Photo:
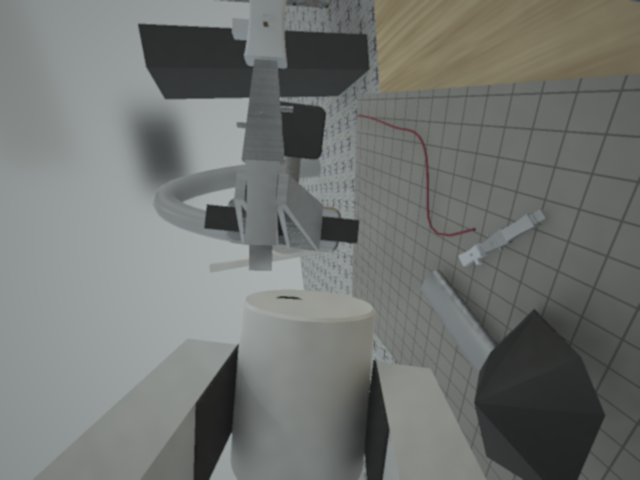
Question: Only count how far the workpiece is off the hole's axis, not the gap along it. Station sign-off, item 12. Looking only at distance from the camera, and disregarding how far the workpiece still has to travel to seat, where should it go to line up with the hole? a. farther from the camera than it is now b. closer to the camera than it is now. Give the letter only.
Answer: b

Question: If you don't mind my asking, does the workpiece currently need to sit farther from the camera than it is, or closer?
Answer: closer

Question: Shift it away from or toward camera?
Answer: Toward

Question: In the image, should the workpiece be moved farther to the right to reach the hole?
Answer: Yes

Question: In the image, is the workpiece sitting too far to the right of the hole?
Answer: No

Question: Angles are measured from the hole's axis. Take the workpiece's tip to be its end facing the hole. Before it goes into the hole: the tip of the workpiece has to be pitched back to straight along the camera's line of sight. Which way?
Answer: Toward the lens

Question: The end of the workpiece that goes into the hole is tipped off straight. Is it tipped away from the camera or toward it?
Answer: away

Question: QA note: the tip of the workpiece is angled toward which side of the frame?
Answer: Right

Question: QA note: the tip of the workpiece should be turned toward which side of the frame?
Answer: Left

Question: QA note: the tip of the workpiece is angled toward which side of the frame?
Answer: Right
